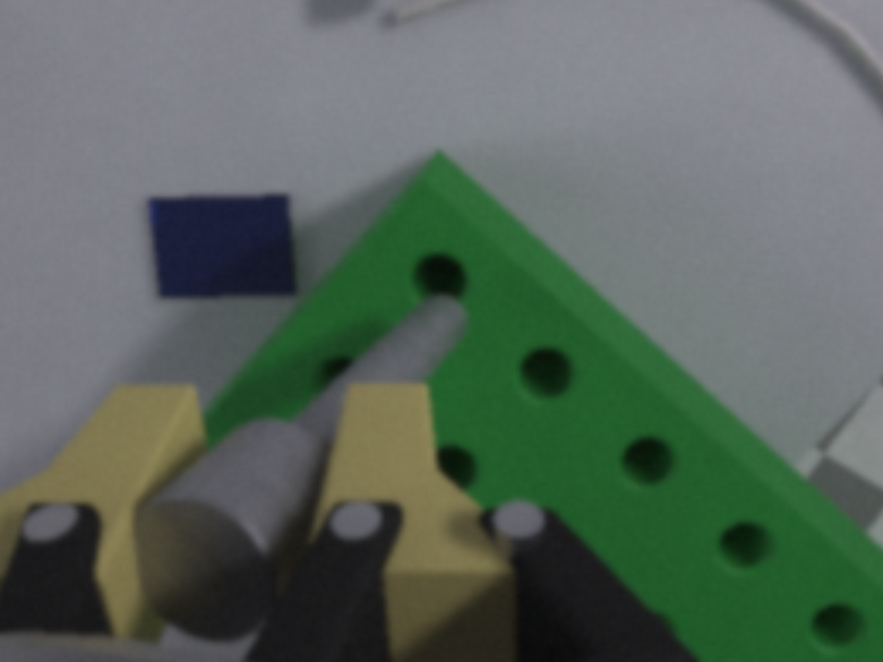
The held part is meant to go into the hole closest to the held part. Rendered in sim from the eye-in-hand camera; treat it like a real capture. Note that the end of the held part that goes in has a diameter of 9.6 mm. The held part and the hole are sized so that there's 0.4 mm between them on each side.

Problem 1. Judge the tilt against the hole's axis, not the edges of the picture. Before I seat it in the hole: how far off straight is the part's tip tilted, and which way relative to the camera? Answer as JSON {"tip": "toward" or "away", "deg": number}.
{"tip": "toward", "deg": 5}
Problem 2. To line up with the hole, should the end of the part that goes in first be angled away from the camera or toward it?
away
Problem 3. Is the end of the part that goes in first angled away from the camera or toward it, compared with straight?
toward
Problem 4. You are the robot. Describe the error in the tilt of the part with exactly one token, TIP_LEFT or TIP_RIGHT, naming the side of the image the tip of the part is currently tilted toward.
TIP_RIGHT
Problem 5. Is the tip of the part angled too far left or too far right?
Too far right
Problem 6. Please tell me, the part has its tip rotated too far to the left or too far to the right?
Too far to the right.
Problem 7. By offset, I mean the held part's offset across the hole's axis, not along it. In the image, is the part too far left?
No
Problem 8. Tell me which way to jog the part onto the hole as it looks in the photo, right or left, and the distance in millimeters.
Left, 1.9 millimeters
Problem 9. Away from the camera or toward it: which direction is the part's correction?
Toward the camera.
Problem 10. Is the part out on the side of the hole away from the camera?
Yes
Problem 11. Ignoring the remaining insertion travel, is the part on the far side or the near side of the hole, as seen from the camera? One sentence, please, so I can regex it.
It is on the far side.
